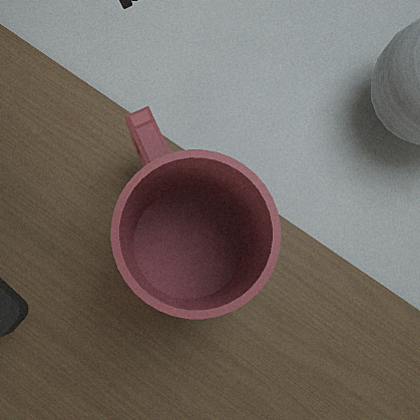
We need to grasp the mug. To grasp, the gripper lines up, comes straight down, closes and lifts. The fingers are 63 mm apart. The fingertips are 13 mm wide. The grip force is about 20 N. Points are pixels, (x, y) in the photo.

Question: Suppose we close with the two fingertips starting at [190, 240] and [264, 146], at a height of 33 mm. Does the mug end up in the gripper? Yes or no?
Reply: Yes
